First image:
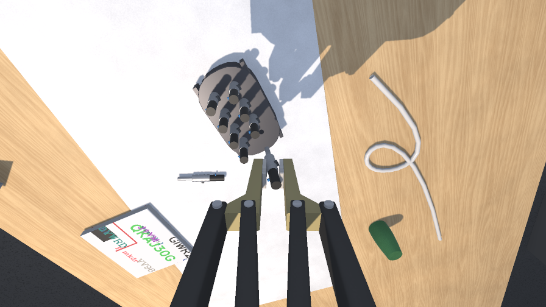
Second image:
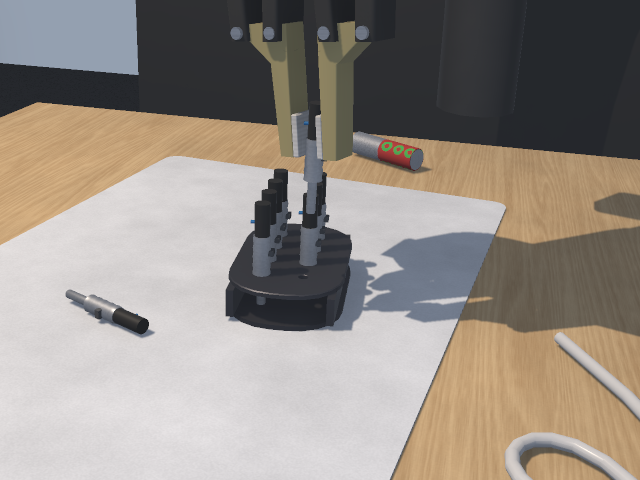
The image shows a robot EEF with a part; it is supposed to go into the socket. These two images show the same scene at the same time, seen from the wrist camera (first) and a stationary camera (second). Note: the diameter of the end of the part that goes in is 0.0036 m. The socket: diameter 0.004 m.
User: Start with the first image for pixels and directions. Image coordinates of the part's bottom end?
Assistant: [266, 148]

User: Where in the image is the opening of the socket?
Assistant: [261, 131]

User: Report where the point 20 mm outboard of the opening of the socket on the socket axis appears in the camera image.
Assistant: [263, 143]

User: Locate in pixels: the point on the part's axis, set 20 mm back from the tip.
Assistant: [270, 163]

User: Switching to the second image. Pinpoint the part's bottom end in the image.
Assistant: [310, 212]

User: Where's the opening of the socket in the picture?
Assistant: [303, 276]

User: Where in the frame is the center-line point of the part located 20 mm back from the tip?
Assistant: [313, 162]

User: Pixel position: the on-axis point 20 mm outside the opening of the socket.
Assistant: [305, 229]

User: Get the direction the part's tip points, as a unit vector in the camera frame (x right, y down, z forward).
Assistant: [-0.07, 0.92, 0.39]

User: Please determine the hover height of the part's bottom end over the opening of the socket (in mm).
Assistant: 27.5

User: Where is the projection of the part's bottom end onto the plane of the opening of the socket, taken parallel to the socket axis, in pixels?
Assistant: [307, 277]

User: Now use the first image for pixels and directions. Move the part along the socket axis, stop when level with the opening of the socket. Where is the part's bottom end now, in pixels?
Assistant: [263, 131]

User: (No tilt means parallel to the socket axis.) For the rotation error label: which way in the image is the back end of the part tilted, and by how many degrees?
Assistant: Right, 1.8°

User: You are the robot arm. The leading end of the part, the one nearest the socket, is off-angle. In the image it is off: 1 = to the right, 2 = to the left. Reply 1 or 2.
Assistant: 2

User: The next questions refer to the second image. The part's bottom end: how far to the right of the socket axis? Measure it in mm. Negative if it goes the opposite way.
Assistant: 1.8
